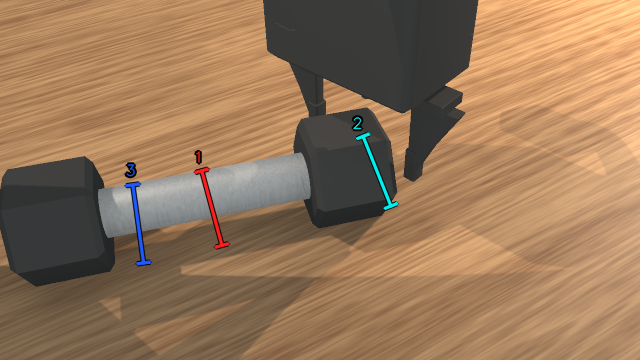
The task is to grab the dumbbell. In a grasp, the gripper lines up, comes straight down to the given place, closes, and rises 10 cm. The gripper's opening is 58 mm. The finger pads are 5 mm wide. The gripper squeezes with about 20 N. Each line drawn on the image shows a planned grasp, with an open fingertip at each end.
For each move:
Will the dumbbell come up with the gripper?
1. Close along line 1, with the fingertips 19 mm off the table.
Yes.
